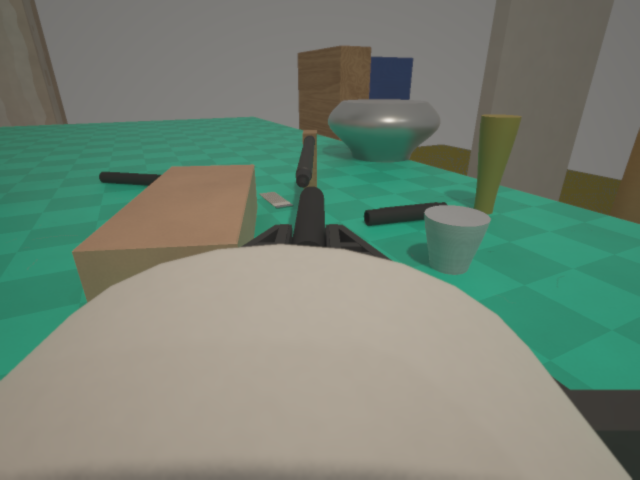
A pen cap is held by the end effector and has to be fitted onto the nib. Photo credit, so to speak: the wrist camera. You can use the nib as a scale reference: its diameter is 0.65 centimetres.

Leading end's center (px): (312, 198)
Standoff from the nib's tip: 1 mm
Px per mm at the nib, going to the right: 2.5
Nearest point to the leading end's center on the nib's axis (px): (301, 185)
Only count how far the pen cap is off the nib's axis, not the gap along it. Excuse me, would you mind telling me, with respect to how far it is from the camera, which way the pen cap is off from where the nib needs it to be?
Too far from the camera
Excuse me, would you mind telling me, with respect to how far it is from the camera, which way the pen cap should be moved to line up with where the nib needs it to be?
Nearer the camera
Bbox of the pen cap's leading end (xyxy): [299, 186, 324, 209]
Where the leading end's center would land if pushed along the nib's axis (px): (312, 197)
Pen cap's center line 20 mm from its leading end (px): (310, 214)
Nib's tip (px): (302, 184)
